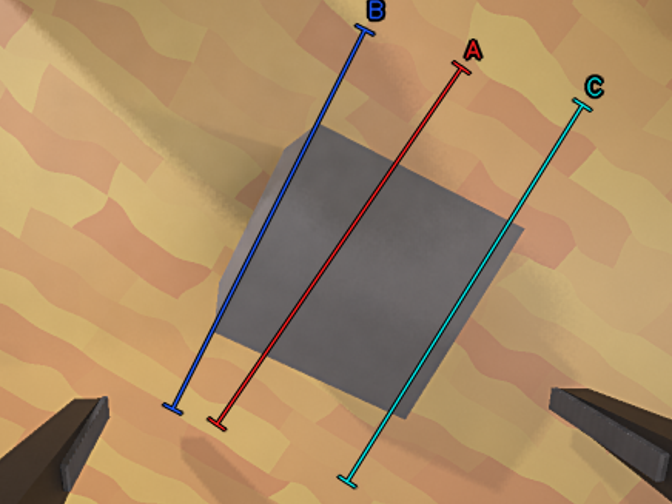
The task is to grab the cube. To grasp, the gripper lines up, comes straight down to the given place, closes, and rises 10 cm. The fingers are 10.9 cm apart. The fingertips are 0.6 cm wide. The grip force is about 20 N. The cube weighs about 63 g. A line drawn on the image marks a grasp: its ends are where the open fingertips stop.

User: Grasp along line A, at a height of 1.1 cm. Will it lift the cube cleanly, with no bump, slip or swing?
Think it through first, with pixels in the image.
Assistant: Open fingertips: [216, 424] and [461, 67]
Way in: clear.
The fingers overlap it by 3.1 cm from their tips.
Width at the pads: 4.1 cm
Once gripped, the pads press on it about 5° from head-on.
Weight: about 63 g
Center of mass: [335, 262], 0.2 cm horizontally from the middle of where it's gripped
The pads can hold that.
Answer: Yes
